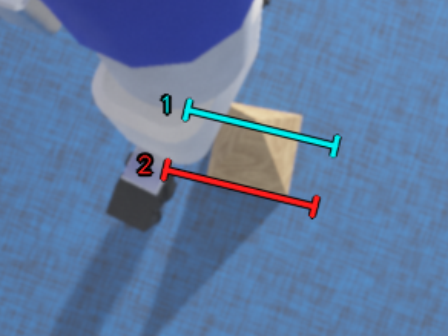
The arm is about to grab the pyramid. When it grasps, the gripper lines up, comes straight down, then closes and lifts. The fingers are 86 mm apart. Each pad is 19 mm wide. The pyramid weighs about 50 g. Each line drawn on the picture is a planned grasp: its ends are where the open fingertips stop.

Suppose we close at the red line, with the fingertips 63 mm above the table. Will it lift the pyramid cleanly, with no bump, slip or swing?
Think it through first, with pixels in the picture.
Open fingertips: (165, 169) and (314, 206)
Way in: clear.
Between the pads: nothing. They close 20 mm to the side of it.
Answer: No.
